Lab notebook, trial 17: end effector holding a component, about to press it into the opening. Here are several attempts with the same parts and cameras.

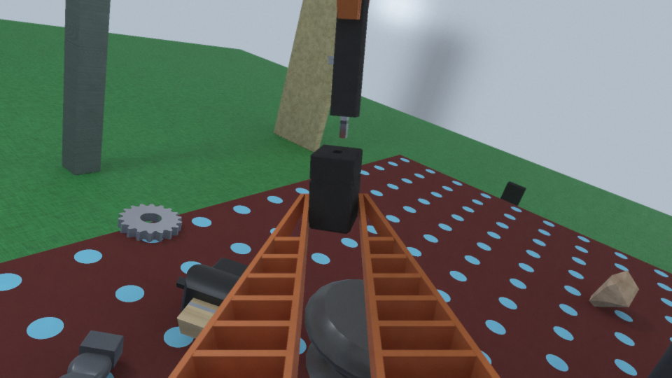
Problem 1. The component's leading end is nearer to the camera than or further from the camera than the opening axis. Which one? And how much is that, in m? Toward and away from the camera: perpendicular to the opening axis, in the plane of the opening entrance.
nearer, 0.0002 m
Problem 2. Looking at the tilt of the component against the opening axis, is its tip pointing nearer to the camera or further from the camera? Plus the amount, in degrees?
nearer, 7°
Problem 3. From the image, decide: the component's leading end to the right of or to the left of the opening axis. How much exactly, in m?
right, 0.0016 m
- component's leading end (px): (343, 137)

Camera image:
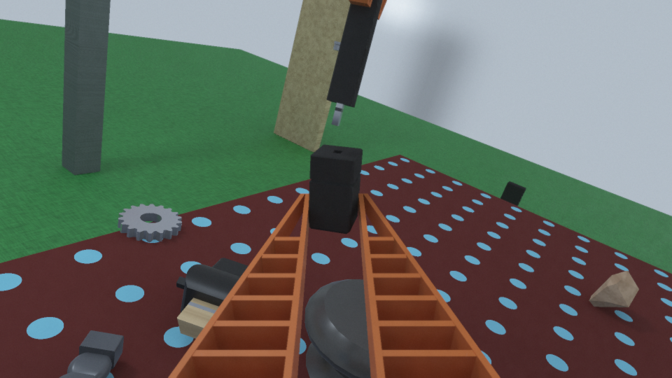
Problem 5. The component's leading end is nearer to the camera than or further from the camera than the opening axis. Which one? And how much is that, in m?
nearer, 0.0002 m
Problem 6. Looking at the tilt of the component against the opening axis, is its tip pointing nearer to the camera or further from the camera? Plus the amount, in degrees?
nearer, 9°
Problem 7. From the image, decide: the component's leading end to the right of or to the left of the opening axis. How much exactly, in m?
left, 0.0013 m
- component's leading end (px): (335, 125)

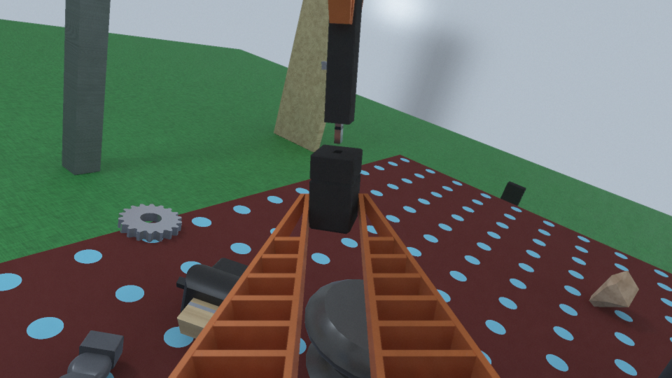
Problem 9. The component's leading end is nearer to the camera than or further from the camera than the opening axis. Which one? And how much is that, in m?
0.0000 m
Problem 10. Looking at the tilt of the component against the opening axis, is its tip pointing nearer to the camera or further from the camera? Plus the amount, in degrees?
0°
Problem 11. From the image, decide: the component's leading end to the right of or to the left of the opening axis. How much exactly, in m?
0.0000 m
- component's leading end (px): (338, 142)

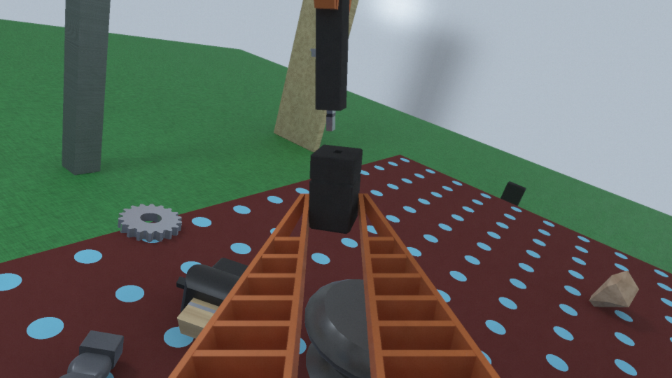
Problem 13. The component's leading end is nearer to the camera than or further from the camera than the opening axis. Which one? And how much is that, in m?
further, 0.0008 m
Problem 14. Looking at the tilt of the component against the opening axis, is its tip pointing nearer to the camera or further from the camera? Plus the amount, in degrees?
0°
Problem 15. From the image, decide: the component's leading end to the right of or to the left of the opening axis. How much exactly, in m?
left, 0.0027 m
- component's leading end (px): (330, 130)

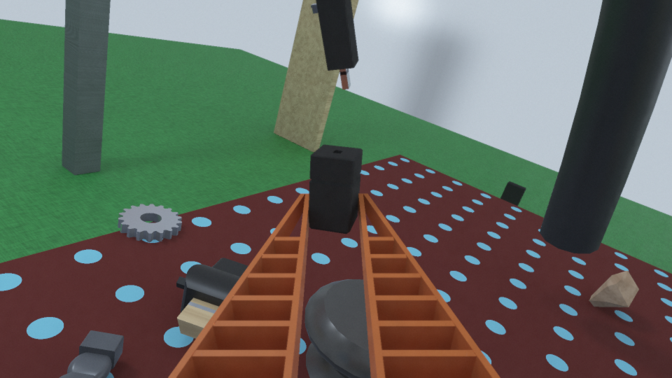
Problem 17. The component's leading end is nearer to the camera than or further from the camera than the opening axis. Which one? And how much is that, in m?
nearer, 0.0004 m
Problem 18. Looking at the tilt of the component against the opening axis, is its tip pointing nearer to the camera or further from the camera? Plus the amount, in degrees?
further, 12°
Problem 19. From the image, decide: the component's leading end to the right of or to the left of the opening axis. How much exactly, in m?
right, 0.0017 m
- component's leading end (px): (346, 87)
